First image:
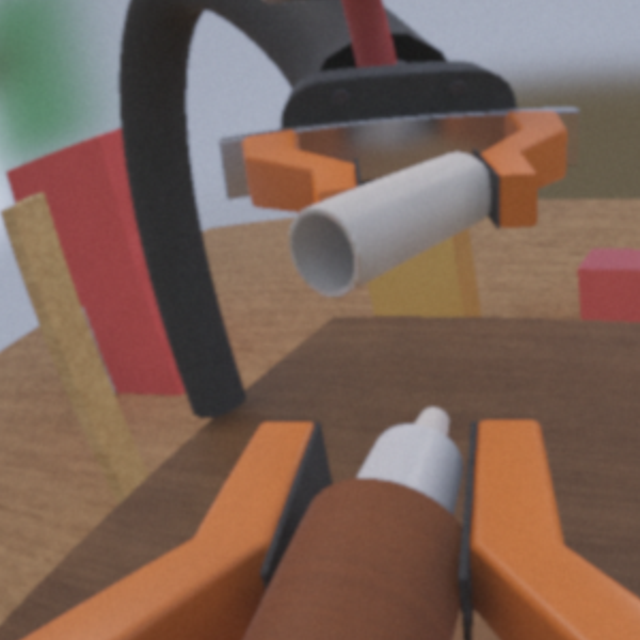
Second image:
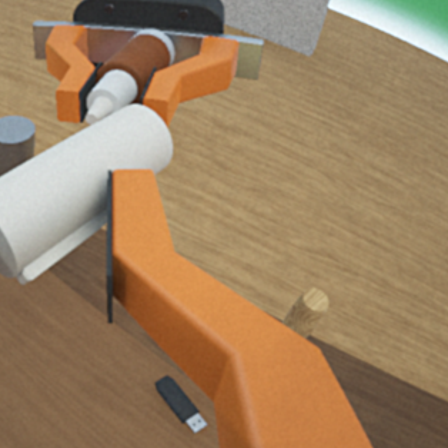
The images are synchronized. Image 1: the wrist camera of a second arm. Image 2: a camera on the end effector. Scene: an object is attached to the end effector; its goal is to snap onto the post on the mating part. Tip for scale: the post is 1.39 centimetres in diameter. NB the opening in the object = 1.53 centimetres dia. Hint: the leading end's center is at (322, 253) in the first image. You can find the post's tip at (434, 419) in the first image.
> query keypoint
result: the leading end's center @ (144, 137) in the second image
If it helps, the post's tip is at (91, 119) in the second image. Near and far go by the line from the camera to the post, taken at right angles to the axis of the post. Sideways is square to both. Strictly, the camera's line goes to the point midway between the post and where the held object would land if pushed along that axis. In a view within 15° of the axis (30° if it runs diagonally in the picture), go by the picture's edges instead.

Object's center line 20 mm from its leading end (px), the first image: (389, 221)
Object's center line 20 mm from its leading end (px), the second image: (86, 174)
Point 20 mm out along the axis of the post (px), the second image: (64, 150)
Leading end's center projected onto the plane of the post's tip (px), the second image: (173, 91)
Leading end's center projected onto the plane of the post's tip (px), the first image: (253, 325)
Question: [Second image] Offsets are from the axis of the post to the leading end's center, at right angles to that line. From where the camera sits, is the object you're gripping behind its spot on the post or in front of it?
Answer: In front
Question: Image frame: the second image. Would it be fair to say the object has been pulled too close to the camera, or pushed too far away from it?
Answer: pulled
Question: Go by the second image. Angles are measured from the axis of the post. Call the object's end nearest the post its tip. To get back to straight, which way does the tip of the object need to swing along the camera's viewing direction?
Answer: Away from the camera
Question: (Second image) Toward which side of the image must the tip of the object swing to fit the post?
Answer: Left
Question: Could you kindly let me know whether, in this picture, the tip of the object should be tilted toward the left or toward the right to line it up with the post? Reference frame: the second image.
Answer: The tip should be tilted toward the left.
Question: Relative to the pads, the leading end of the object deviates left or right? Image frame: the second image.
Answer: Right
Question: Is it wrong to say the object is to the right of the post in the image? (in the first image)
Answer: Yes
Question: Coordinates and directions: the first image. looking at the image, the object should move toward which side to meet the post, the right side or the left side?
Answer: the right side
